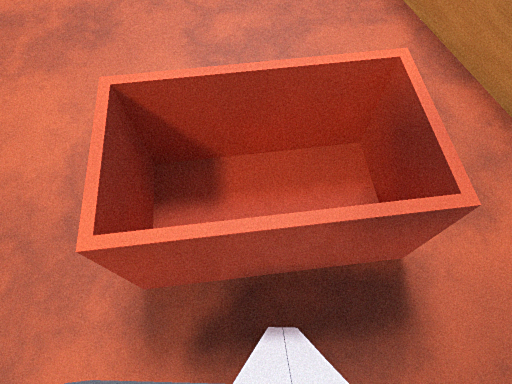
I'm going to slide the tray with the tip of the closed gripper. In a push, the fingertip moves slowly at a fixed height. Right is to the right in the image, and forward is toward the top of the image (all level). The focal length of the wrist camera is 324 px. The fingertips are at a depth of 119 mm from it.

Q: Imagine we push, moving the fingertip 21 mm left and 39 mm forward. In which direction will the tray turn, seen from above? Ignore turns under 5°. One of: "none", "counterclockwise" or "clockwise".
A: clockwise

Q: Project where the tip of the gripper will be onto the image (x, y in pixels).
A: [229, 232]

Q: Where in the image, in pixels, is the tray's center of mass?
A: [266, 182]

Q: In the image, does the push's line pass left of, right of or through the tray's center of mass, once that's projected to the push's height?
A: Left of it
